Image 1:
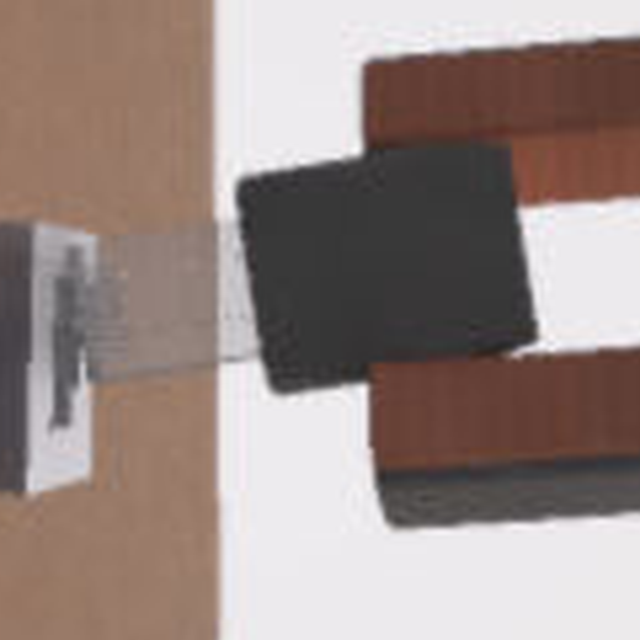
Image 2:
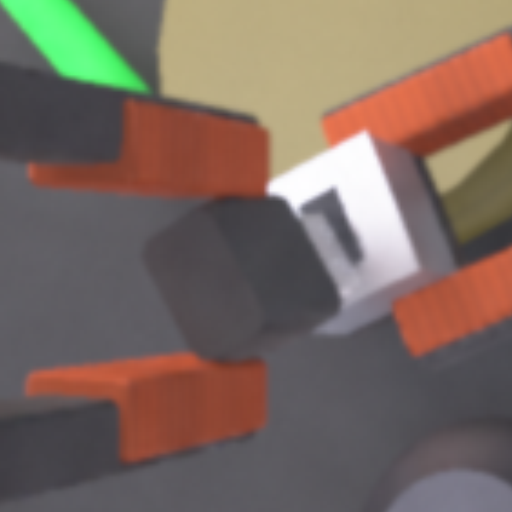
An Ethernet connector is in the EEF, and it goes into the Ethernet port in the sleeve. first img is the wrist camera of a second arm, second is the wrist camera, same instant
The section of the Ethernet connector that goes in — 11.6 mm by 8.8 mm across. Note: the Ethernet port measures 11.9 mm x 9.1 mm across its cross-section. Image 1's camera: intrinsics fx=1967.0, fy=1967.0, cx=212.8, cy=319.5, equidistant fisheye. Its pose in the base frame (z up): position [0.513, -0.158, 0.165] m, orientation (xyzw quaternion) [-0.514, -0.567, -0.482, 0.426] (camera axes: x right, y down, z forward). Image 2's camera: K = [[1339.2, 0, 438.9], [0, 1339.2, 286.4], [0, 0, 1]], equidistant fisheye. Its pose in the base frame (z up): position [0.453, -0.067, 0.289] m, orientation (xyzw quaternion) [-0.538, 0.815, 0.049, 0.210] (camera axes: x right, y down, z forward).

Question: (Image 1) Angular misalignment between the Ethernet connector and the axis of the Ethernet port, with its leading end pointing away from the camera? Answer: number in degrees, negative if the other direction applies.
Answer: 0
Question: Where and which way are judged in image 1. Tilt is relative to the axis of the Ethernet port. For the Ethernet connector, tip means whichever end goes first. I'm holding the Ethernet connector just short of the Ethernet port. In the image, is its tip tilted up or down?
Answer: Down
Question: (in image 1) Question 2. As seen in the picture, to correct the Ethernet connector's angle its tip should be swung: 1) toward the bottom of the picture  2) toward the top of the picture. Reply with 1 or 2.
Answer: 2
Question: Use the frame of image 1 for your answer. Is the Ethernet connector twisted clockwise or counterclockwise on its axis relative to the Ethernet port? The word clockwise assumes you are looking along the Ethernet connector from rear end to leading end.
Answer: Counterclockwise
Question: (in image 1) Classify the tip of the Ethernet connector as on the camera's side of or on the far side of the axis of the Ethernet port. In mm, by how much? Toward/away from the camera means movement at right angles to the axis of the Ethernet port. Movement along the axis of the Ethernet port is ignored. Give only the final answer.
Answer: Far side, 1.9 mm
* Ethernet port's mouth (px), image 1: [63, 357]
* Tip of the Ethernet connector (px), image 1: [83, 313]
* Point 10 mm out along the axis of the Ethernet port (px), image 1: [181, 361]
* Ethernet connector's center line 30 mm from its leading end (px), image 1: [437, 256]
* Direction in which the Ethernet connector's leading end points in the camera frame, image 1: [-0.97, 0.16, 0.16]
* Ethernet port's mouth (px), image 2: [330, 231]
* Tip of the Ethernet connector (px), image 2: [324, 260]
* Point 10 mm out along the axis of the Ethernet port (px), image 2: [297, 223]
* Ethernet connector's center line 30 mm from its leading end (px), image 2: [229, 279]
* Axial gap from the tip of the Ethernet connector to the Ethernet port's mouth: 1.2 mm
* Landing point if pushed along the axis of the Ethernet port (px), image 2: [328, 261]
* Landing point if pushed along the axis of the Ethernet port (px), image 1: [70, 313]
